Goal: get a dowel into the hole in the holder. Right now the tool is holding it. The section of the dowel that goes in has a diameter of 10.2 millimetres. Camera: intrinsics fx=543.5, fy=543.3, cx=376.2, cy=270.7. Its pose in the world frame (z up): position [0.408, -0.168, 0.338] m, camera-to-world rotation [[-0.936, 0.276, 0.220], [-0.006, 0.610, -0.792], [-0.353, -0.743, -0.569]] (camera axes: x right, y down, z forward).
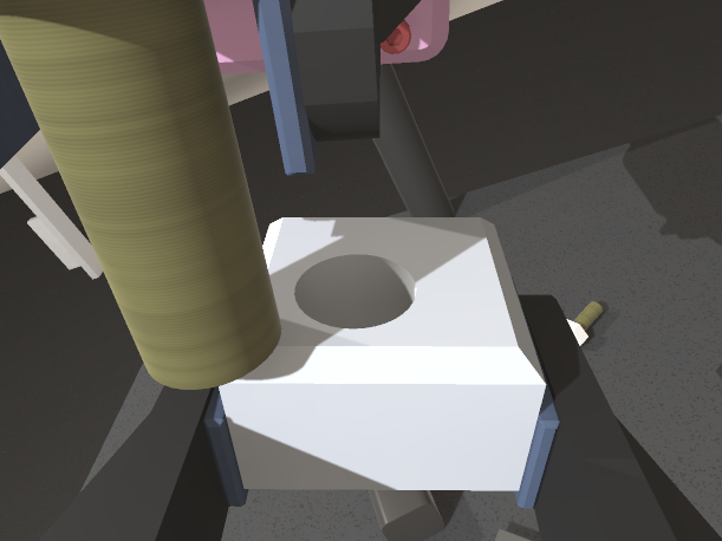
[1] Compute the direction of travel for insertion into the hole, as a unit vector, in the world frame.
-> [0.35, 0.03, -0.94]

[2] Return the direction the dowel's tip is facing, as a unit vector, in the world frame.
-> [0.27, 0.06, -0.96]

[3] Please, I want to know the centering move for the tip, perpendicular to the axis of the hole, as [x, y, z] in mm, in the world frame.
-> [-9.6, -7.7, -3.8]

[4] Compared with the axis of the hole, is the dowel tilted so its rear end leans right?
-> no

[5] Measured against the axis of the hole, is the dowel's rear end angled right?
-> no

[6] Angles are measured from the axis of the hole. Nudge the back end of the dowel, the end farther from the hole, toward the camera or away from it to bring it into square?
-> Toward the camera

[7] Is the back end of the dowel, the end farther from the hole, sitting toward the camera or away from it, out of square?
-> Away from it

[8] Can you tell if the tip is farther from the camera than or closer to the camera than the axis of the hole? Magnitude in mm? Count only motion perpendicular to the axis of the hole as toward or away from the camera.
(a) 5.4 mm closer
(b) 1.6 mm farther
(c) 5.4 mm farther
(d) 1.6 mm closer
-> a

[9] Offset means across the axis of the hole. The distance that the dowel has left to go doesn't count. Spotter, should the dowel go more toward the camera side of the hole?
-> No

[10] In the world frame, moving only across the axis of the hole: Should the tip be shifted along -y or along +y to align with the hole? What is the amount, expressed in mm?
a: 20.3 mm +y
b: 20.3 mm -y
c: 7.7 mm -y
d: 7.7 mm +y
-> c
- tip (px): (216, 344)
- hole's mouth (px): (355, 288)
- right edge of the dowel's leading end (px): (276, 332)
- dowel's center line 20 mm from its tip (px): (125, 74)
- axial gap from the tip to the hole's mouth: 0.5 mm
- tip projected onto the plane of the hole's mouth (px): (217, 349)
